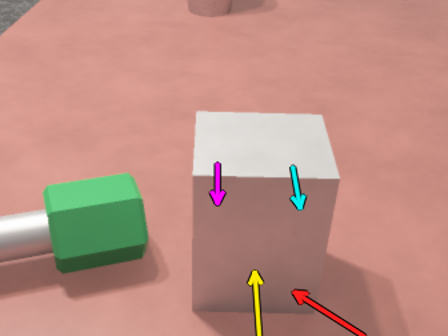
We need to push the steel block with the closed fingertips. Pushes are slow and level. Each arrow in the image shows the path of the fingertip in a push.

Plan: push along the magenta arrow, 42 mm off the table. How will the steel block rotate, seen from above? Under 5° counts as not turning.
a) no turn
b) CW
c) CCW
c
